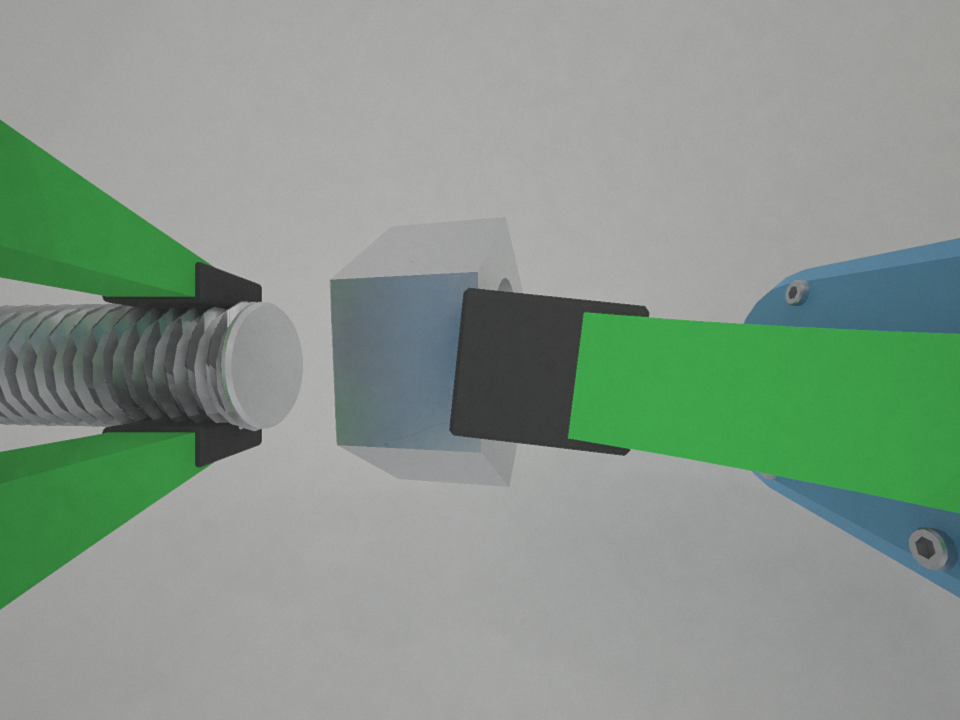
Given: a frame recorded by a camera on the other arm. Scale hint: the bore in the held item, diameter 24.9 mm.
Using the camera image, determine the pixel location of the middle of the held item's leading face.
(393, 355)
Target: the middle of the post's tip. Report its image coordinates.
(271, 365)
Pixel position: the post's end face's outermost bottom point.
(272, 424)
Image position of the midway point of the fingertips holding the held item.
(471, 351)
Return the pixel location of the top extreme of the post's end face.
(271, 306)
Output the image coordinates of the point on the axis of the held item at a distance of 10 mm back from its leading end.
(447, 355)
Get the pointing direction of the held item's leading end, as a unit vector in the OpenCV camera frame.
[-0.97, 0.00, 0.25]
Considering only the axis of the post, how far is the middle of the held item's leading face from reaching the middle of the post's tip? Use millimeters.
23.0 mm
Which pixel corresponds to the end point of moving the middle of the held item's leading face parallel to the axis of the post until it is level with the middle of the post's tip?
(272, 355)
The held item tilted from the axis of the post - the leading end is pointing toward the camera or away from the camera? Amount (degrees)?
away, 7 degrees
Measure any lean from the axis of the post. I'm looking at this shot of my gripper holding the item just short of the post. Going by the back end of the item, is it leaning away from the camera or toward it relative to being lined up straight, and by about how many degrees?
Toward the camera, 7°
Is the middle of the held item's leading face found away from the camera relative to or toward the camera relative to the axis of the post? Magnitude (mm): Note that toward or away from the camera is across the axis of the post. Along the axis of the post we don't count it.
away, 0.1 mm
